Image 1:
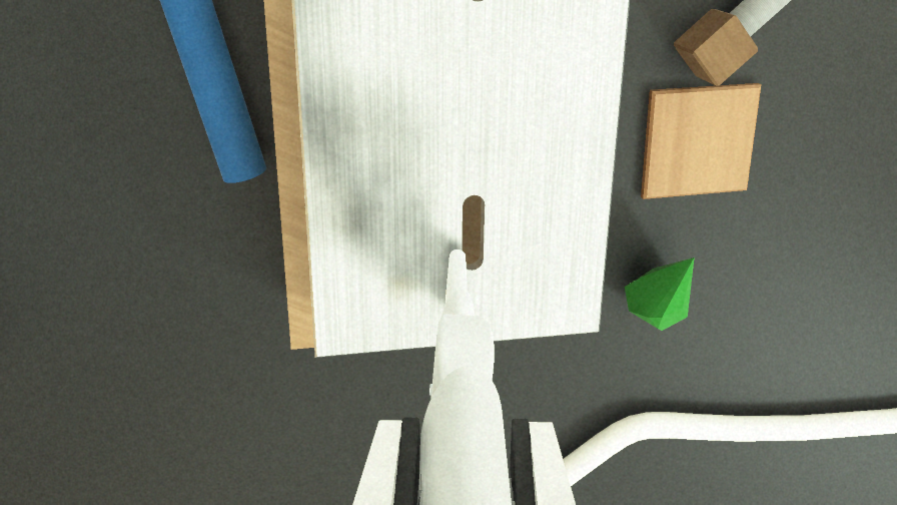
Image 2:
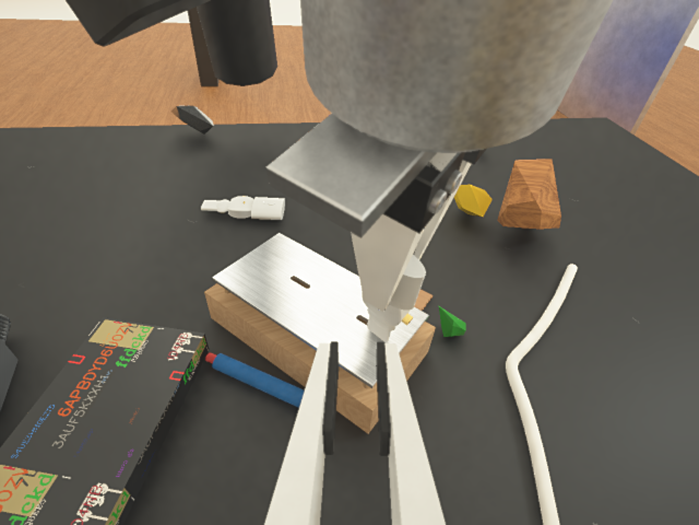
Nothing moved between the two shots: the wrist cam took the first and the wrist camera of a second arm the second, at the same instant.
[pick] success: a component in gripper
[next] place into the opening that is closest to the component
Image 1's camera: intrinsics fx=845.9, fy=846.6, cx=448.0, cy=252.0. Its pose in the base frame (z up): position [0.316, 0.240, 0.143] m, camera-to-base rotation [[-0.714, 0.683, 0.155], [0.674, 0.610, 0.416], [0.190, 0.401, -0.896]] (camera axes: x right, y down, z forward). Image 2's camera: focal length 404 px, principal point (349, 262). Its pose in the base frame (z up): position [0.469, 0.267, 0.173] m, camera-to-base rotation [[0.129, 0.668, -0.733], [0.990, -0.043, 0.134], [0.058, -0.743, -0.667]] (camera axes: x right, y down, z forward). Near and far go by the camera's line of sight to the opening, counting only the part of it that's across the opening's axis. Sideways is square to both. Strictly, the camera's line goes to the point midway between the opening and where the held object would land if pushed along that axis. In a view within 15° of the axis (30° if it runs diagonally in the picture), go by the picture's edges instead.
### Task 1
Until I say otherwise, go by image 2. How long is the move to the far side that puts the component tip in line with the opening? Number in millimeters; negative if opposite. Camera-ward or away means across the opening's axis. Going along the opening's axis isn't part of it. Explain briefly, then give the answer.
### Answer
Image 2: tip at (377, 333), opening at (367, 322)
Image 1: tip at (454, 279), opening at (473, 233)
Let g be the gap along the axis, d the offset away from image 2's camera, and s the offset to the right in image 2
s ≈ 5.9 mm
In image 2 it looks -4.8 mm out along the axis: 0.64 g + 0.77 d - 0.02 s = -4.8
In image 1 it looks -7.1 mm across the axis (right is positive): 1.0 d - 0.02 s = -7.1
Solving: g = 1.1 mm, d = -7.0 mm
=> 7.0
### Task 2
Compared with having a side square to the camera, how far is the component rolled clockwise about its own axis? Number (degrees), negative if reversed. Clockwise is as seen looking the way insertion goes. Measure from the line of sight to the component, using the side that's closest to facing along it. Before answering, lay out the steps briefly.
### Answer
Across its tip, its midline runs from (368, 326) to (387, 341)
Square to the camera, that would run from (365, 330) to (389, 336)
So it's rolled about 26° clockwise
=> 26
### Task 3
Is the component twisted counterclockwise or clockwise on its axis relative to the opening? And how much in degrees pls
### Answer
3° clockwise
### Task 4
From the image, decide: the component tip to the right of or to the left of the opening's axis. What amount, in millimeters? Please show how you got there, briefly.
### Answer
Tip at (377, 333), opening at (367, 322)
Gap along the axis ≈ 1.0 mm
Pushed straight in, it lands at (377, 334)
Its miss has a component of 11.3 px right
Scale that way ≈ 1.9 px/mm
Offset = 11.3 / 1.9 = 5.9 mm
=> 5.9 mm right
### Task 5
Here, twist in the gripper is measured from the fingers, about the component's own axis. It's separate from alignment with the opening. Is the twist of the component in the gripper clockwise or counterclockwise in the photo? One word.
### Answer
clockwise
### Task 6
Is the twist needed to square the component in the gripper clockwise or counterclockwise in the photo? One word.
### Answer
counterclockwise
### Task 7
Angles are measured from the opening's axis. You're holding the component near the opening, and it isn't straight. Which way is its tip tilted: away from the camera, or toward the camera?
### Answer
away
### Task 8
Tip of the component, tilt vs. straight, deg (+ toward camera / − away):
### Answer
-12°
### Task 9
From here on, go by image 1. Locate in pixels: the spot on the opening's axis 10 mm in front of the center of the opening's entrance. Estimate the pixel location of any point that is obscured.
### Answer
(485, 255)
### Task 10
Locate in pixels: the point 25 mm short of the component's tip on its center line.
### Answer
(458, 365)
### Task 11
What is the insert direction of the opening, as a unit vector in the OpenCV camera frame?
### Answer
[-0.19, -0.40, 0.90]
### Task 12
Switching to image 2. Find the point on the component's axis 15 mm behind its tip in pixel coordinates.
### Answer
(380, 319)
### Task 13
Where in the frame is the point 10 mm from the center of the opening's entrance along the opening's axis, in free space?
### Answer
(369, 310)
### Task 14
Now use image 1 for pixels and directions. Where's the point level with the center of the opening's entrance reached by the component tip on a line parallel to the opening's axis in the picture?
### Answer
(453, 277)
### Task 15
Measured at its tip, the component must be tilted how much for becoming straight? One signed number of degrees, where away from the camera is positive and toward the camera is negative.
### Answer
+2°
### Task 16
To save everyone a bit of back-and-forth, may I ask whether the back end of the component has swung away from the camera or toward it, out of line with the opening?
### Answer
Away
